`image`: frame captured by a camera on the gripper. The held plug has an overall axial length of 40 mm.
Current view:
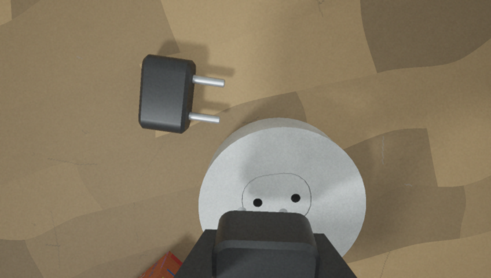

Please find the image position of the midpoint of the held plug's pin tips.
(262, 211)
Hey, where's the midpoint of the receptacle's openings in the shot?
(276, 200)
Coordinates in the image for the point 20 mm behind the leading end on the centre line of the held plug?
(263, 236)
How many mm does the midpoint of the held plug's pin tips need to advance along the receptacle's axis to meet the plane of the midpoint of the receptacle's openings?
11.6 mm
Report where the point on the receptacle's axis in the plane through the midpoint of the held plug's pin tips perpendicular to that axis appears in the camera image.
(278, 211)
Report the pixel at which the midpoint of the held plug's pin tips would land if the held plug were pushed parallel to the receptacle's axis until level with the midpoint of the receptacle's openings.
(261, 200)
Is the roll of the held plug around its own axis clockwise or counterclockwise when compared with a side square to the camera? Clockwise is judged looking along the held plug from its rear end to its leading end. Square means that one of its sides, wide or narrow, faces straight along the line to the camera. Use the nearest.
Clockwise
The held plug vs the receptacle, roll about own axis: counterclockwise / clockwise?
Clockwise
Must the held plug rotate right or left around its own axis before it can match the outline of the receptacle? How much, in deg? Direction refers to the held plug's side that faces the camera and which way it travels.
9° left
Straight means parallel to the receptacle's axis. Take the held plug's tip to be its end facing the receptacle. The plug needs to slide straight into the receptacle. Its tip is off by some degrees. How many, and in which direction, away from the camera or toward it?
3 degrees, toward the camera.
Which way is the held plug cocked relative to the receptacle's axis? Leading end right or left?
Right
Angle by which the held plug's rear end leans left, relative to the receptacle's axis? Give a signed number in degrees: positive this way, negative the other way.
2
